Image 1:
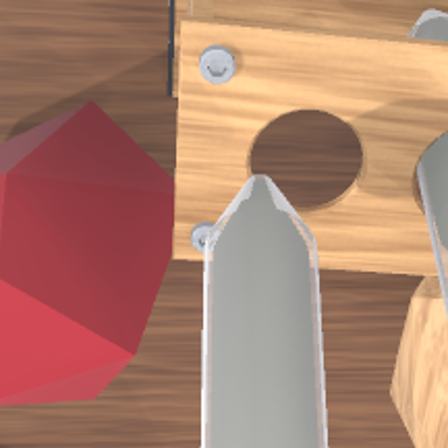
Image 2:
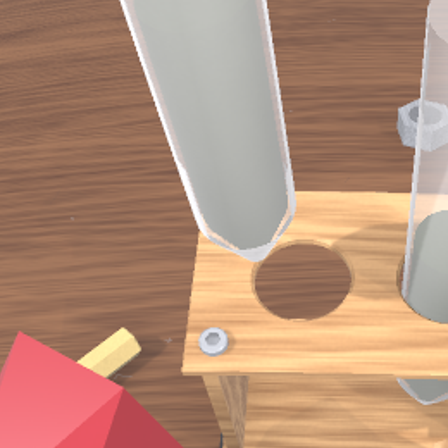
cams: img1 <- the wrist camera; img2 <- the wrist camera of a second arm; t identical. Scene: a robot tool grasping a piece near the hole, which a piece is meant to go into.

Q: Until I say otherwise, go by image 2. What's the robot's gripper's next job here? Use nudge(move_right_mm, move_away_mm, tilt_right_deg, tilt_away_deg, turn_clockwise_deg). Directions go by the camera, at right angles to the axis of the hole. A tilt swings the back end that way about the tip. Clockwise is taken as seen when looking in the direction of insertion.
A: nudge(7.8, -1.8, 2, 5, 0)
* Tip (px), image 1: [259, 185]
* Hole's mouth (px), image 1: [307, 165]
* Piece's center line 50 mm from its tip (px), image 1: [264, 432]
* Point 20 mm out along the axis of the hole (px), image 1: [315, 241]
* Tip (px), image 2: [256, 251]
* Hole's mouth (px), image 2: [302, 276]
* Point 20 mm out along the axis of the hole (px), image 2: [296, 211]
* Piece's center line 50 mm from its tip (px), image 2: [210, 65]
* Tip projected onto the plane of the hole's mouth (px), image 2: [260, 274]
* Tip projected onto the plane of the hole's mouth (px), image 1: [257, 158]
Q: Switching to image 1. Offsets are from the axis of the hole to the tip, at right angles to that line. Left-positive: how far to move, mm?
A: -7.8 mm
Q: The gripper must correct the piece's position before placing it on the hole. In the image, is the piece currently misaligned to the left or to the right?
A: To the left
